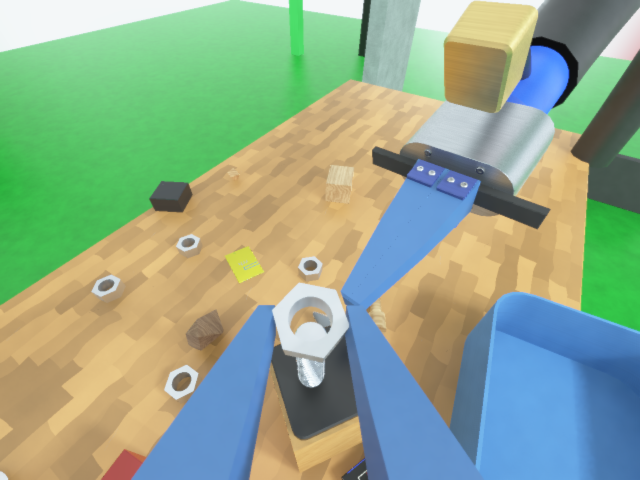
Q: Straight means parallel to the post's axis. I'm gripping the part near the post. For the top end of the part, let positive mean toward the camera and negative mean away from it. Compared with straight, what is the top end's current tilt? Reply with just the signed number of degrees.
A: 14

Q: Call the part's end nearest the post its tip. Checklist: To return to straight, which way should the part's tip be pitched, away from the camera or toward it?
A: The tip should be pitched 14° toward the camera.

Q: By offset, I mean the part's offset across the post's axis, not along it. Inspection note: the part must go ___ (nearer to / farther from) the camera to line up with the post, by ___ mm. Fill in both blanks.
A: Farther from, 6.1 mm

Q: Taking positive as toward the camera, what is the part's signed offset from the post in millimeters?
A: +6.1 mm
